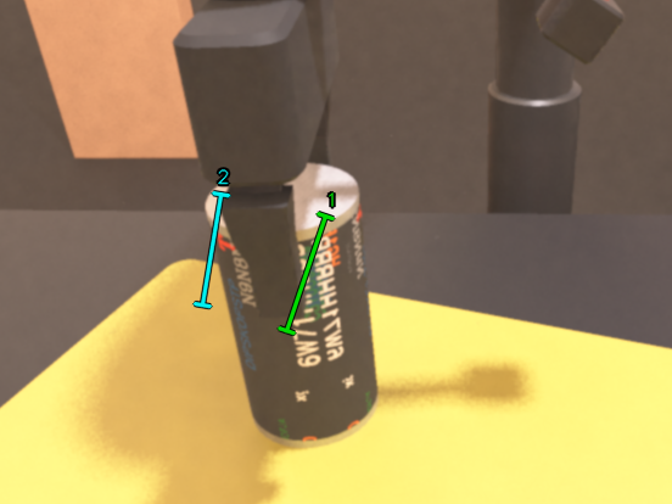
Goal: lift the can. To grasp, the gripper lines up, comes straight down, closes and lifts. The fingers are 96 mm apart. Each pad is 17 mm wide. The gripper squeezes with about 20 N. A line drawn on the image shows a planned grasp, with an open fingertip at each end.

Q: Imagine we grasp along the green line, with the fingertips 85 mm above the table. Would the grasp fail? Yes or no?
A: No
